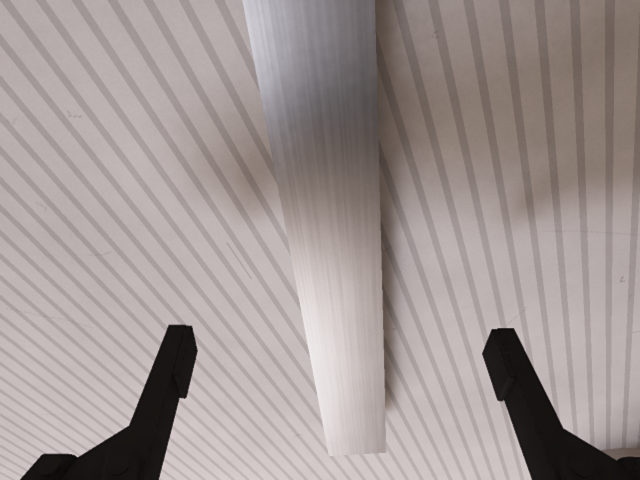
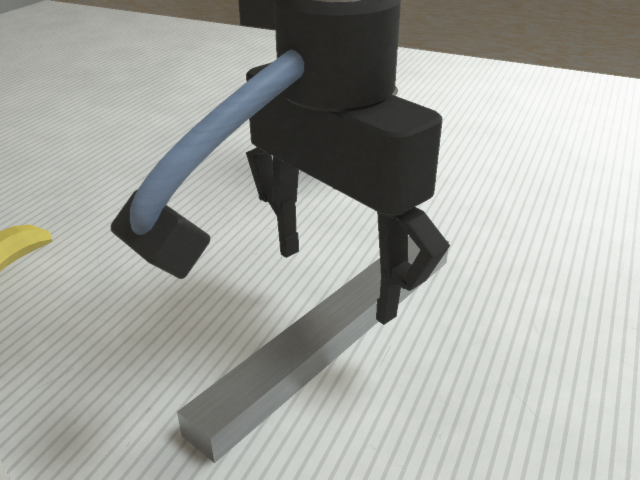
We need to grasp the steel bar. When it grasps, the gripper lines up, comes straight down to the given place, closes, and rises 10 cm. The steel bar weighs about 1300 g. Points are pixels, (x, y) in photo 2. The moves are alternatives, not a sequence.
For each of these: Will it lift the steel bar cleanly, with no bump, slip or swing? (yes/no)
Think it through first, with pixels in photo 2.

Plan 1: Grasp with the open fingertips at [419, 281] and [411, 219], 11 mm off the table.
Way in: a finger hits the steel bar at [414, 270].
Answer: no

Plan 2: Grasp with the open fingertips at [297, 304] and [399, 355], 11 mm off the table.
Way in: clear.
The fingers overlap it by 11 mm from their tips.
Width at the pads: 30 mm
Once gripped, the pads press on it head-on.
Weight: about 1300 g
Center of mass: [335, 324], 1 mm horizontally from the middle of where it's gripped
The pads can hold that.
Answer: yes
